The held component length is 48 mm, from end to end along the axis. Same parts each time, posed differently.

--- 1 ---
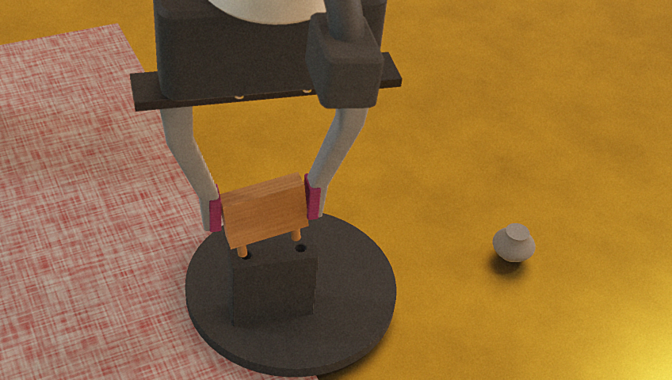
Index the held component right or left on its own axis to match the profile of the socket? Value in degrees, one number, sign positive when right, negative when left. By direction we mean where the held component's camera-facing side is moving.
-5.3
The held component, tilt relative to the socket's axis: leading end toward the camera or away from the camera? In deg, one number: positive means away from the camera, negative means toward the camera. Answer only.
2.3

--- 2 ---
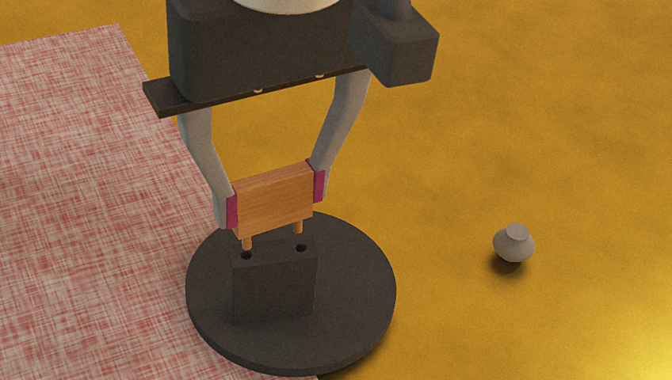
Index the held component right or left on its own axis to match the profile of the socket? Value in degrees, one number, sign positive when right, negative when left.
-12.8
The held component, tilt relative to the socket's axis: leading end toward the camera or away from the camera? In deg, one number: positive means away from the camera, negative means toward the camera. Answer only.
-3.2

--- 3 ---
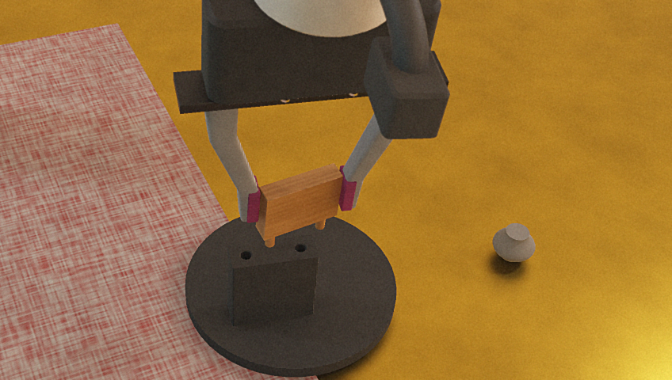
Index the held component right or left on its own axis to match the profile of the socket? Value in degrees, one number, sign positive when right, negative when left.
-14.2
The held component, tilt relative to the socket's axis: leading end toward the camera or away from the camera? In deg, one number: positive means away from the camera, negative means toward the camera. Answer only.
5.6

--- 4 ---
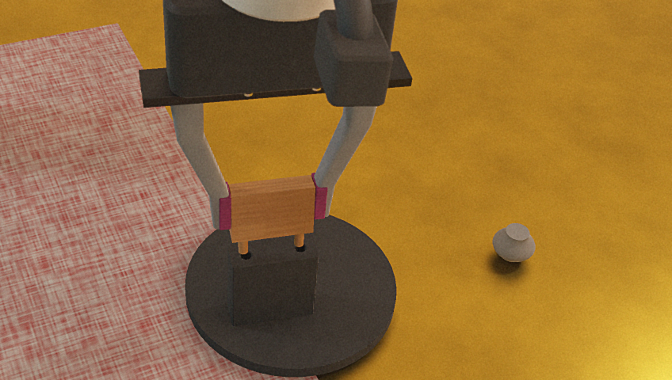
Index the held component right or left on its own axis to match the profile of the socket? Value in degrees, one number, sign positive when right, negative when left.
1.1
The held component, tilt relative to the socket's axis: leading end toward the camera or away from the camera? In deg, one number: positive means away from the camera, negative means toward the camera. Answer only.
-2.7

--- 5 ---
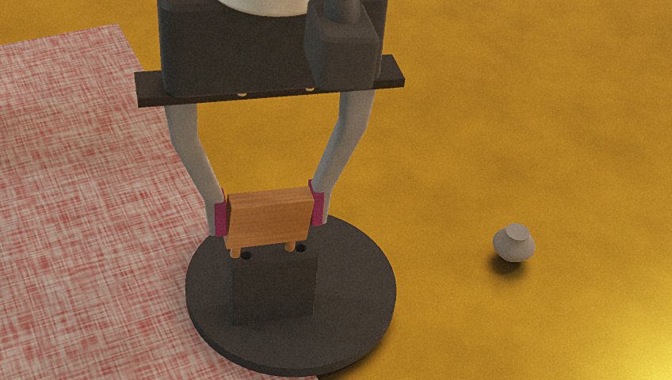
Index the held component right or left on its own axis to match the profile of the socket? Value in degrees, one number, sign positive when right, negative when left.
-1.9
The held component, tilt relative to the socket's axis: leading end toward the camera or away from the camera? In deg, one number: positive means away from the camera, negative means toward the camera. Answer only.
3.5

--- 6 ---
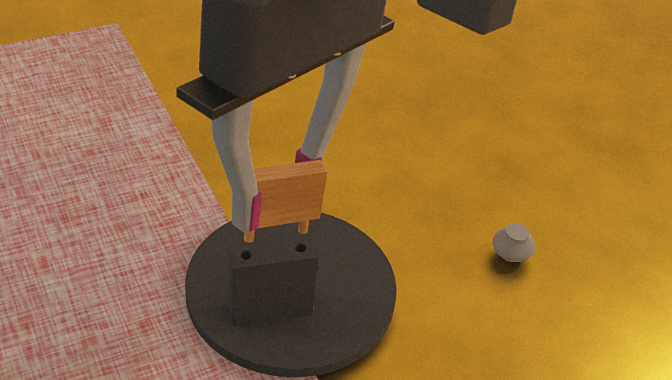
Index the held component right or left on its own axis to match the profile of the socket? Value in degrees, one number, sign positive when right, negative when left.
-6.6
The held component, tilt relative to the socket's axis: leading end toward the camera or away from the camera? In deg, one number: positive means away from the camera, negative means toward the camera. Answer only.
-3.9
